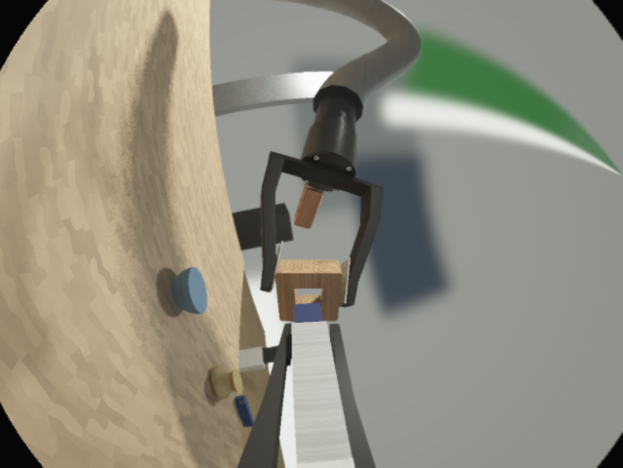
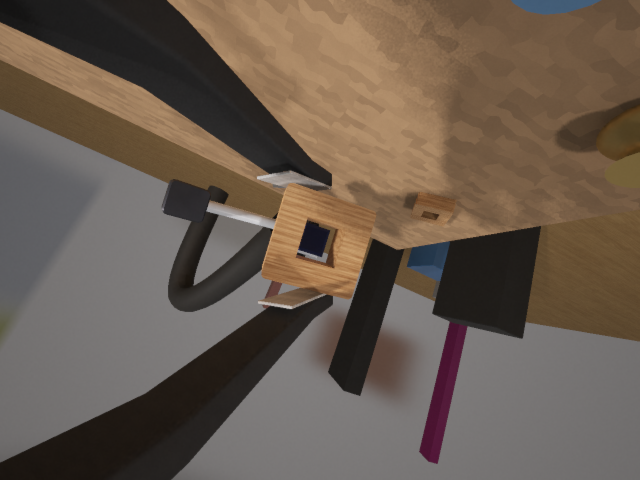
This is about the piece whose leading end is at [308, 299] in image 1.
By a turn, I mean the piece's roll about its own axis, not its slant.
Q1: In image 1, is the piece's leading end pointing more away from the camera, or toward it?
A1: toward
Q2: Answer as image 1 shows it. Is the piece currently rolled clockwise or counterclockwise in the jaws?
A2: counterclockwise
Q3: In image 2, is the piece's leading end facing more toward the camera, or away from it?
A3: away
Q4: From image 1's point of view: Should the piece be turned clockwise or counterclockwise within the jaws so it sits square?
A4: clockwise
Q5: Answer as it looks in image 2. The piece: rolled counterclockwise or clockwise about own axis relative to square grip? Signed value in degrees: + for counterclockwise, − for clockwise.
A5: -16.8
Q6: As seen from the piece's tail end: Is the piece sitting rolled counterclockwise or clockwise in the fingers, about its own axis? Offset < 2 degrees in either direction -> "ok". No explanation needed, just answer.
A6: clockwise
